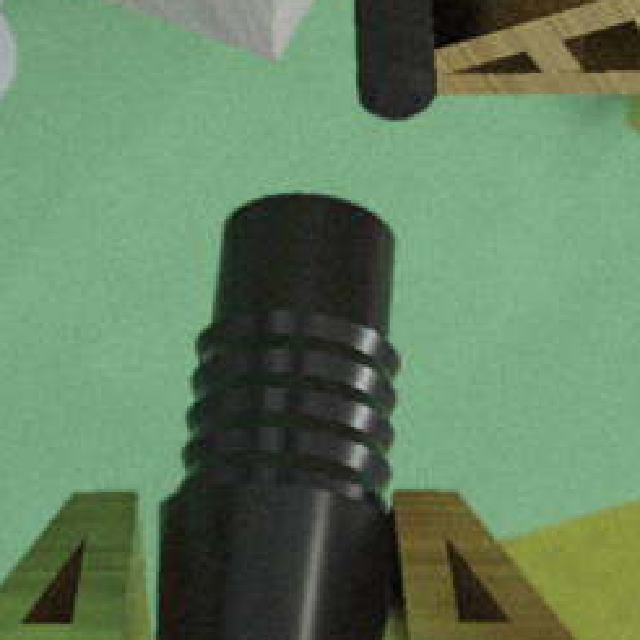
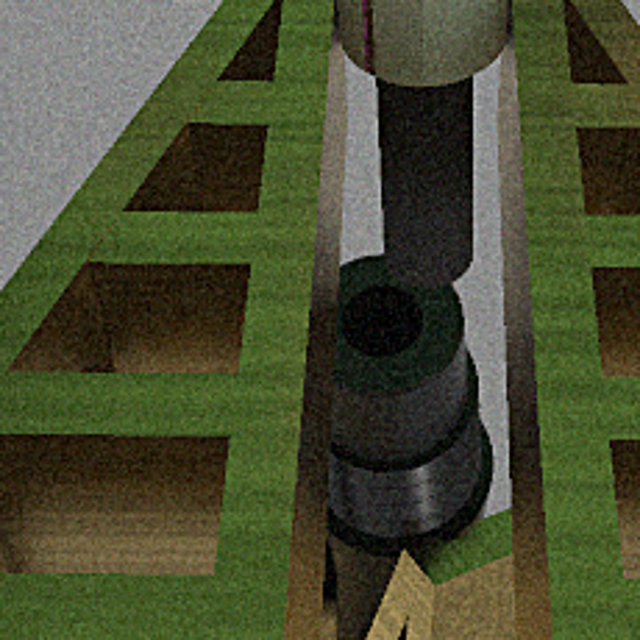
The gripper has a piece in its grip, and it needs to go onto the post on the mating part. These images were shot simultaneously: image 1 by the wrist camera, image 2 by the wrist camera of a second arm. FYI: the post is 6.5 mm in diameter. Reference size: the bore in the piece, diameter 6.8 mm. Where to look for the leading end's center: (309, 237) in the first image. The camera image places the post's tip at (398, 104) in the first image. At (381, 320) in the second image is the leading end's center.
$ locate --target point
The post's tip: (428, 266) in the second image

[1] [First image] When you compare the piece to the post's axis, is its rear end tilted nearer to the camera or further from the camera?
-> Further

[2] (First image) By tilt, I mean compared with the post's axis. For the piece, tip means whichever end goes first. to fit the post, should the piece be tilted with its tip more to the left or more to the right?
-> left

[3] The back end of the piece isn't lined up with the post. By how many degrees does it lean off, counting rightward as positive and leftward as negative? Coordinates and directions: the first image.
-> -6°
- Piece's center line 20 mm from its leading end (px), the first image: (284, 481)
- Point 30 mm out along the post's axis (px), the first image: (416, 433)
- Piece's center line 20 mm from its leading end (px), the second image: (396, 444)
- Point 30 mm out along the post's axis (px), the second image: (434, 517)
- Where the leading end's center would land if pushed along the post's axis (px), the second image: (376, 207)
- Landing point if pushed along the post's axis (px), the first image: (306, 109)

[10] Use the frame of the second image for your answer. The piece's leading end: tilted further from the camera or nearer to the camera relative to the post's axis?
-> Nearer

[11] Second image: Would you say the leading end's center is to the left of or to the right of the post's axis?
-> Left

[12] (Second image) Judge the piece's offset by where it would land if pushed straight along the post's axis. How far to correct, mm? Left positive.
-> -3.8 mm
